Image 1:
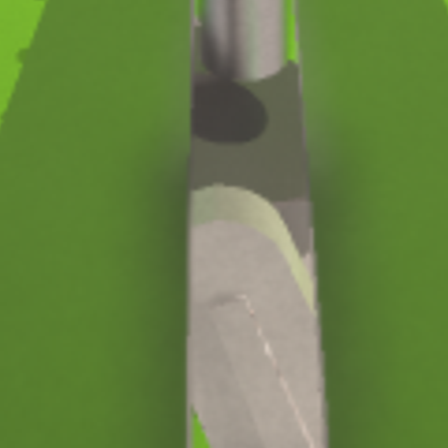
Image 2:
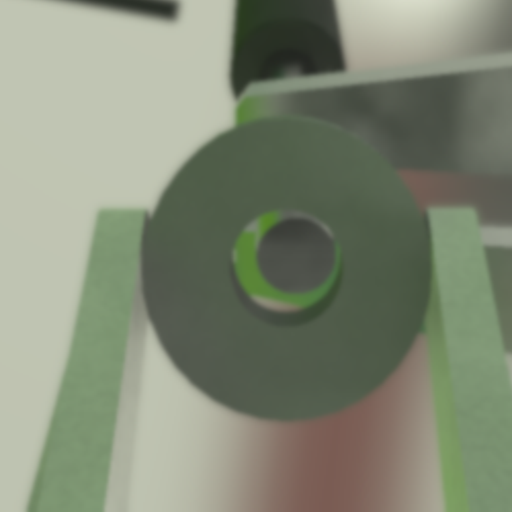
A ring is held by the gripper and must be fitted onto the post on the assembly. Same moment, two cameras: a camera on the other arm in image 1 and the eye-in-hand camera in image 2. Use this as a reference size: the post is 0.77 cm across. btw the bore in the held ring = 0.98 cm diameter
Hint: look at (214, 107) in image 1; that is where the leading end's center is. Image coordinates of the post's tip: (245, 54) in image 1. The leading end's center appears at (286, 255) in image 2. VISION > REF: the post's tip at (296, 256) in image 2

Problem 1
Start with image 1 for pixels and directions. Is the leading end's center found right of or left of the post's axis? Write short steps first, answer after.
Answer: Leading end at (214, 107), post at (245, 54)
Gap along the axis ≈ 6.1 mm
Pushed straight on, it lands at (211, 49)
Its miss has a component of 32.9 px left
Scale that way ≈ 11.6 px/mm
Offset = 32.9 / 11.6 = 2.8 mm
Answer: Left

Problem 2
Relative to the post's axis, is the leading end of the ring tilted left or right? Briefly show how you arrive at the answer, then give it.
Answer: Leading end at (214, 107)
10 mm back along its center line: (186, 195)
If it were straight, that would be at (218, 198)
The difference has a component of 31.9 px left
At about 11.07 px/mm, that's 31.9 / 11.07 = 2.9 mm
Its tail end leans asin(2.9 / 10) = 17° that way, so its leading end points right
Answer: Right

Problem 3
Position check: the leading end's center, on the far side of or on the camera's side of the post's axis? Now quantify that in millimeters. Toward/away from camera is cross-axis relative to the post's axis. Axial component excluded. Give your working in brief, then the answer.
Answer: Image 1: leading end at (214, 107), post at (245, 54)
Image 2: leading end at (286, 255), post at (296, 256)
Let g be the gap along the axis, d the offset away from image 1's camera, and s the offset to the right in image 1
s ≈ -2.8 mm
In image 1 it looks 4.5 mm out along the axis: 0.83 g - 0.56 d - 0.01 s = 4.5
In image 2 it looks -0.9 mm across the axis (right is positive): -1.0 d - 0.06 s = -0.9
Solving: g = 6.1 mm, d = 1.1 mm
Answer: Far side, 1.1 mm
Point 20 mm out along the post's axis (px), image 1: (251, 238)
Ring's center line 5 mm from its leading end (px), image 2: (286, 262)
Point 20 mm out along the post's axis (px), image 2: (300, 359)
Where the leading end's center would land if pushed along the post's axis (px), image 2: (285, 227)

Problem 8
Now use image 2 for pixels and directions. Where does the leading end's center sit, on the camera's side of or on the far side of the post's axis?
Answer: Camera's side
